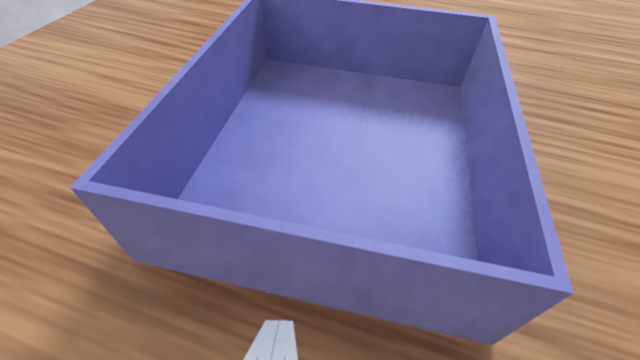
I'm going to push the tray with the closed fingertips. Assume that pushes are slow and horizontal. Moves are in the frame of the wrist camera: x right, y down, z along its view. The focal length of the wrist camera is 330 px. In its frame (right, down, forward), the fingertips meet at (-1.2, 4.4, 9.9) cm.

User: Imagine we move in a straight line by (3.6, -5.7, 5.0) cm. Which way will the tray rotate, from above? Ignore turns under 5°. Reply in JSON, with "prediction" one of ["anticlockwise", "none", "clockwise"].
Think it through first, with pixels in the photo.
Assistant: The push goes from (279, 328) to (372, 151).
In the photo, it goes mostly up.
The center of mass is at (341, 131). Projected to the push's height, it's at (344, 103).
The push's line passes right of the center of mass.
Pushing up, right of the center of mass, turns it counterclockwise.
Answer: {"prediction": "anticlockwise"}
